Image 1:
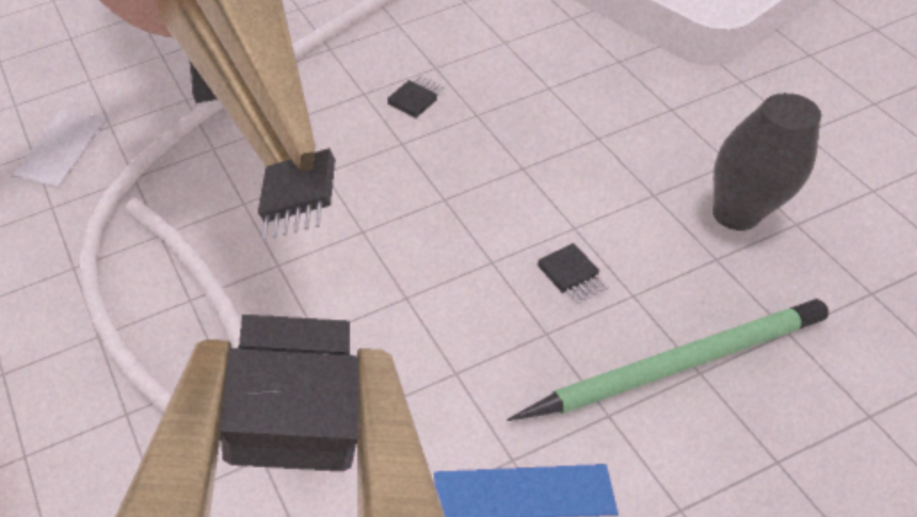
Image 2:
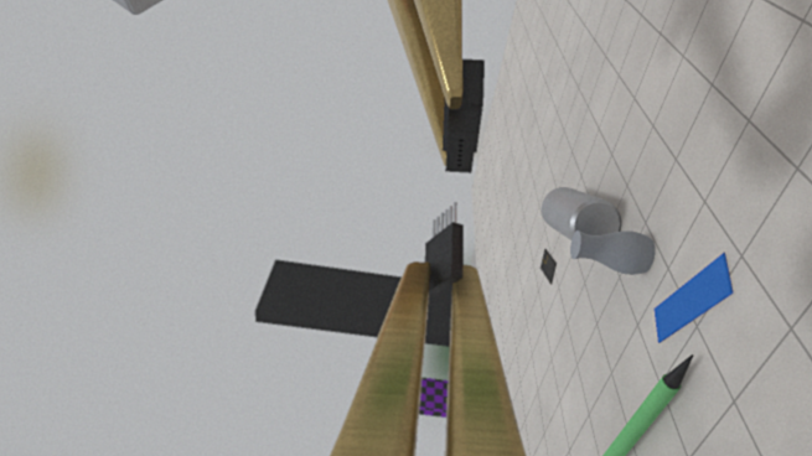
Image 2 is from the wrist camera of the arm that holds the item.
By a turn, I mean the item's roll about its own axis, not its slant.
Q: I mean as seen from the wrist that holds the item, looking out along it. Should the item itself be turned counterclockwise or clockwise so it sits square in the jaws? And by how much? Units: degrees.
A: counterclockwise, 26.8 degrees

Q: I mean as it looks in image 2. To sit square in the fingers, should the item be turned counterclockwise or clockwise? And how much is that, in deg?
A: counterclockwise, 26.8 degrees
